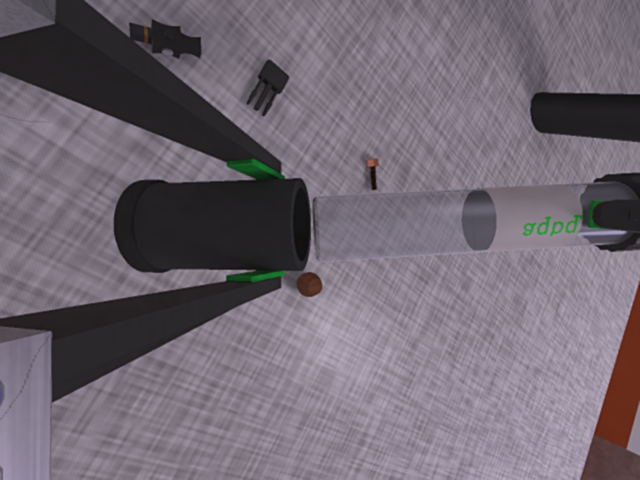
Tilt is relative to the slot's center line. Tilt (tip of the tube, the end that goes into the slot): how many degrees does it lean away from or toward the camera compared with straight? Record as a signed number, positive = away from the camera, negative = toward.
-13.2°

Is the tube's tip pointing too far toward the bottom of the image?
Yes

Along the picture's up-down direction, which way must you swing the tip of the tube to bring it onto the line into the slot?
Upward

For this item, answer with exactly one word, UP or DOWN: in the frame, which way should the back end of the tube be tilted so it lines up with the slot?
DOWN

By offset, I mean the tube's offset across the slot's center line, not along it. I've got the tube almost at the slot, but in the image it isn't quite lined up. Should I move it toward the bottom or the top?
top
